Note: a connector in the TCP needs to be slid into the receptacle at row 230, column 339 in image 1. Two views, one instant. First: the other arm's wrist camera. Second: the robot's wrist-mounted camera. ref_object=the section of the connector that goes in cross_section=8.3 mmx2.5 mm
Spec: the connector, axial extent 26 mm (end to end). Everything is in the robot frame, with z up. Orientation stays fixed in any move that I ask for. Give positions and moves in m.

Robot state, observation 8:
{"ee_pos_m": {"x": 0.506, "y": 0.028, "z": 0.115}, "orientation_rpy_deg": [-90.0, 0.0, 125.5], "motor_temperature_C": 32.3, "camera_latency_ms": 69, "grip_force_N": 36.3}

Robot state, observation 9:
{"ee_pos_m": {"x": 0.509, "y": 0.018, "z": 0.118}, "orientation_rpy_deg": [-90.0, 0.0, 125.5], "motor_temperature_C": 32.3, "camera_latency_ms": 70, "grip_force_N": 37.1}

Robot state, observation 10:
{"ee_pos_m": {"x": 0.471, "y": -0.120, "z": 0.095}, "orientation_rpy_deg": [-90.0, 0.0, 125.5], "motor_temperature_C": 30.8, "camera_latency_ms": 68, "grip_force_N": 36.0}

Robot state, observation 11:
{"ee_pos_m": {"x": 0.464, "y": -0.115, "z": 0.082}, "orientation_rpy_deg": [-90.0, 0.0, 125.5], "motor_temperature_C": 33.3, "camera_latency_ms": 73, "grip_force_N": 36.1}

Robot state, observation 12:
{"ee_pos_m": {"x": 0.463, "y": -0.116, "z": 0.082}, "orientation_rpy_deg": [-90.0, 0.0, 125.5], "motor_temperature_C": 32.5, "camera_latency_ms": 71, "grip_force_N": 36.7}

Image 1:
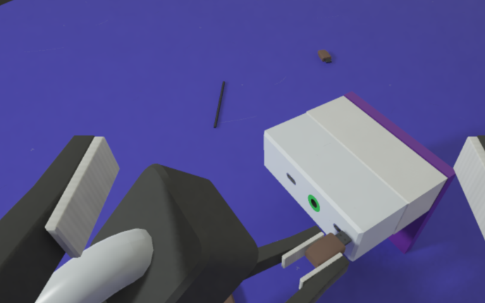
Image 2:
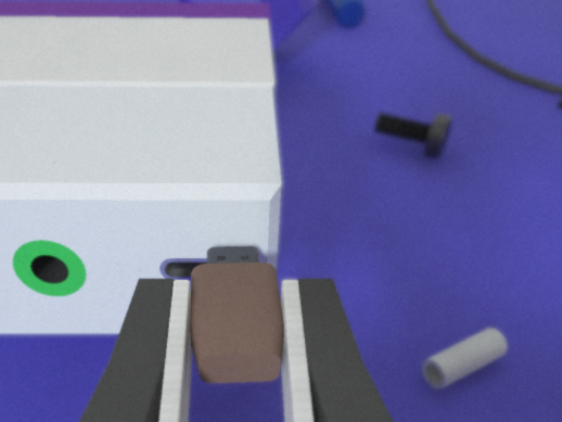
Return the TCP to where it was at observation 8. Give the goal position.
{"x": 0.506, "y": 0.028, "z": 0.115}

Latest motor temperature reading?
32.5 C
